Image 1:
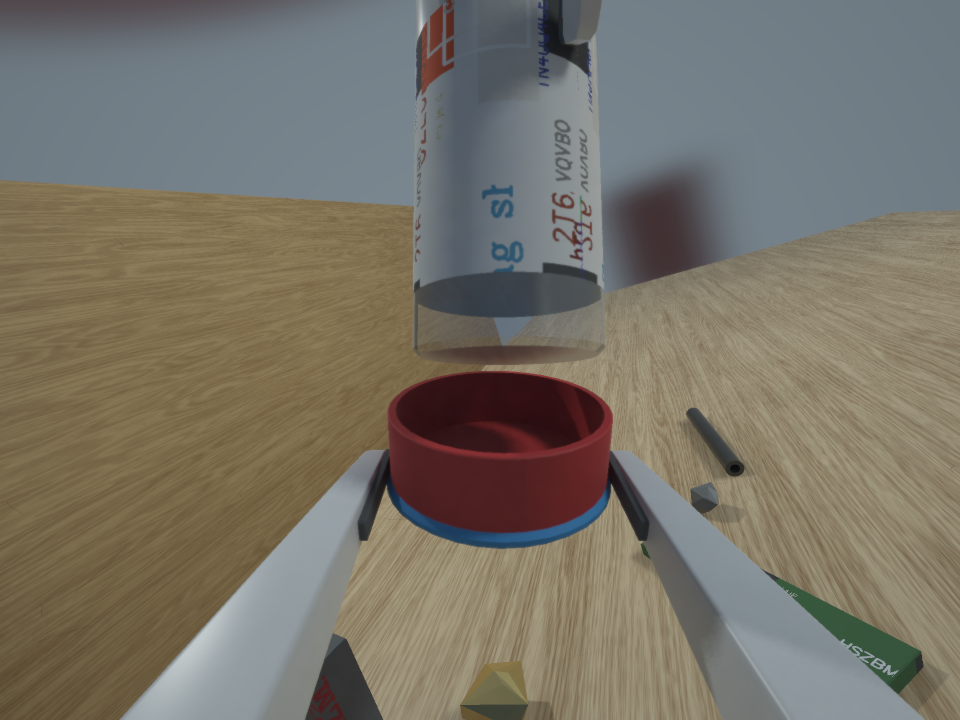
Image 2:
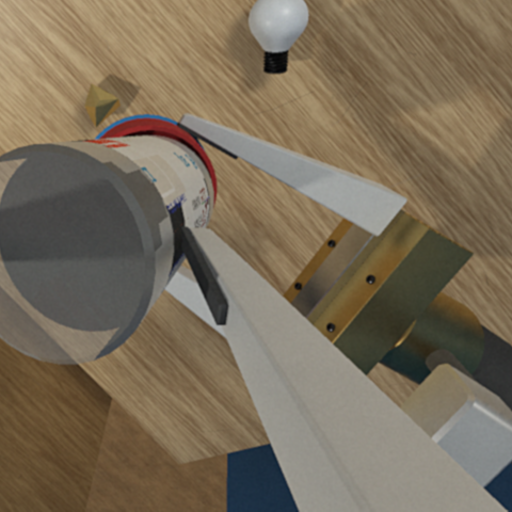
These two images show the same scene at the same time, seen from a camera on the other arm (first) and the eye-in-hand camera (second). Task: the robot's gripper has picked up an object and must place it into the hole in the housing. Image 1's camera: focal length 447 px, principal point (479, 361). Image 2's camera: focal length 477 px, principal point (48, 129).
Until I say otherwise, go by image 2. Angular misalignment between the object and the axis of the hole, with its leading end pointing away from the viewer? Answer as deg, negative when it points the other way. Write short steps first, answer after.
Leading end at (152, 194)
50 mm back along its center line: (122, 210)
If it were straight, that would be at (165, 236)
The difference has a component of 32.4 px toward the viewer
At about 2.38 px/mm, that's 32.4 / 2.38 = 13.6 mm
Its back end leans asin(13.6 / 50) = 16° that way, so its leading end points away from the viewer
Answer: +16
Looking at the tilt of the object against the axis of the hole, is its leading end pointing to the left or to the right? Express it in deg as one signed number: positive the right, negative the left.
+15
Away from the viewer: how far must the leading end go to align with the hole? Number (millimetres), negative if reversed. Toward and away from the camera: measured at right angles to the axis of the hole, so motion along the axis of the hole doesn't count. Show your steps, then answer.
Image 2: leading end at (152, 194), hole at (148, 190)
Image 1: leading end at (508, 357), hole at (499, 404)
Let g be the gap along the axis, d the offset away from image 2's camera, and s the offset to the right in image 2
s ≈ 0.9 mm
In image 2 it looks 2.5 mm out along the axis: 0.33 g + 0.94 d = 2.5
In image 1 it looks 14.7 mm out along the axis: 0.93 g - 0.29 d - 0.24 s = 14.7
Solving: g = 15.2 mm, d = -2.7 mm
Answer: +2.7
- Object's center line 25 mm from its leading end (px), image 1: (507, 278)
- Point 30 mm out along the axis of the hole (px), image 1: (501, 310)
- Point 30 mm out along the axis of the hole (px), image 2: (155, 211)
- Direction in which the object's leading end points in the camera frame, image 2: [0.43, -0.01, 0.90]
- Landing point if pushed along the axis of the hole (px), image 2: (149, 185)
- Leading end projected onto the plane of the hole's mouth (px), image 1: (506, 402)
